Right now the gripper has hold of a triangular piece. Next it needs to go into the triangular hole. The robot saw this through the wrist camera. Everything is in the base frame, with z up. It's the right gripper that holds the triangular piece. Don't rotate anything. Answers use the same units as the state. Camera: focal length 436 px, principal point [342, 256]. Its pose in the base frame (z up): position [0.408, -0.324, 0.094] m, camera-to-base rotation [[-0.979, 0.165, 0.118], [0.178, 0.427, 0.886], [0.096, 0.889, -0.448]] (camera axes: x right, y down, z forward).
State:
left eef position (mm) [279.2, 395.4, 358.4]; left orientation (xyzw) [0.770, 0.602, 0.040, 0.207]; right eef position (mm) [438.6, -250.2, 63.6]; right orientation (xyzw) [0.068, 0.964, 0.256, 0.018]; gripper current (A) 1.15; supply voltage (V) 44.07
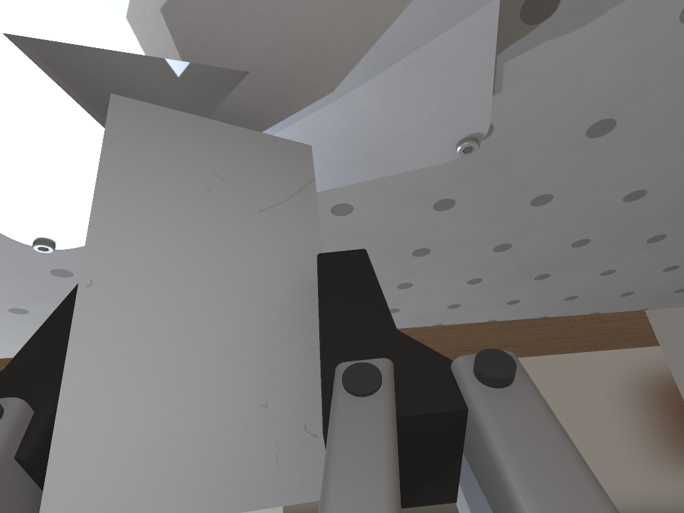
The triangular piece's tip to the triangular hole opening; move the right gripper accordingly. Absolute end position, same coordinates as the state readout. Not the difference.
[448.3, -260.9, 55.6]
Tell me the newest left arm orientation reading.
[0.770, 0.602, 0.040, 0.207]
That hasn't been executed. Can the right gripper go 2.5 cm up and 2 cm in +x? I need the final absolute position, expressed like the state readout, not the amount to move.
[458.6, -250.2, 88.6]
